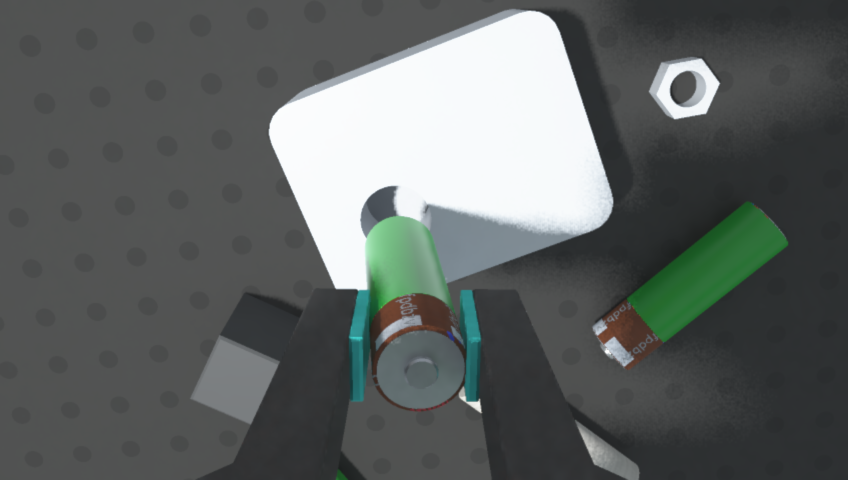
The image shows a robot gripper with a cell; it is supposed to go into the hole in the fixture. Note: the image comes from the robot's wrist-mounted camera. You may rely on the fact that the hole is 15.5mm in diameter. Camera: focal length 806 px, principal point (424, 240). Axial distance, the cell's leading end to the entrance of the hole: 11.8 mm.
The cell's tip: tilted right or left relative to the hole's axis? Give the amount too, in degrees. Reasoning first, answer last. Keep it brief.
Tip at (399, 248)
50 mm back along its center line: (420, 370)
If it were straight, that would be at (392, 352)
The difference has a component of 30.2 px right
At about 6.91 px/mm, that's 30.2 / 6.91 = 4.4 mm
Its tail end leans asin(4.4 / 50) = 5° that way, so its tip points left
=> left, 5°
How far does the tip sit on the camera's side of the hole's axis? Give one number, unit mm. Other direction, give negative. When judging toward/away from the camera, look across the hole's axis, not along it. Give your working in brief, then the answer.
Tip at (399, 248), hole at (395, 220)
Gap along the axis ≈ 11.8 mm
Pushed straight in, it lands at (400, 232)
Its miss has a component of 11.8 px farther from the camera
Scale that way ≈ 4.43 px/mm
Offset = 11.8 / 4.43 = 2.7 mm
=> -2.7
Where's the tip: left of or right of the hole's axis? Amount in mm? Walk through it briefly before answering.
Tip at (399, 248), hole at (395, 220)
Gap along the axis ≈ 11.8 mm
Pushed straight in, it lands at (400, 232)
Its miss has a component of 5.8 px right
Scale that way ≈ 4.61 px/mm
Offset = 5.8 / 4.61 = 1.3 mm
=> right, 1.3 mm
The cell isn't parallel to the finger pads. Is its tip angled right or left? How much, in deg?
left, 5°
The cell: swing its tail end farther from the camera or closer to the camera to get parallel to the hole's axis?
closer
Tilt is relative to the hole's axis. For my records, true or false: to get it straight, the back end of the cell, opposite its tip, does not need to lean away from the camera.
True
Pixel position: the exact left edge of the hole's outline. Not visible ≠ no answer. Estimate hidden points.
(360, 217)
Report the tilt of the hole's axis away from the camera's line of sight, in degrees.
15°
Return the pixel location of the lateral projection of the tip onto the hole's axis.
(394, 235)
